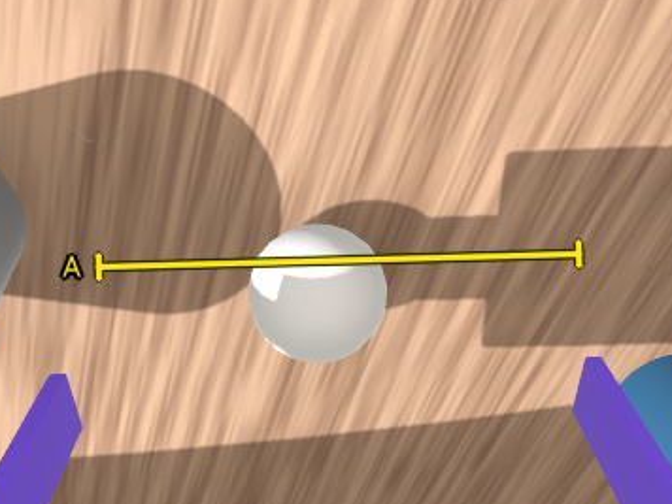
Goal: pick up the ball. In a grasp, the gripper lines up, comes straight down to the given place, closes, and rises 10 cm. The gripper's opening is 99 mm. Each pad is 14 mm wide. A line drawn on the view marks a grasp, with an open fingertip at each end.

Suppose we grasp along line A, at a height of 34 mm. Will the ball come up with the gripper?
No.
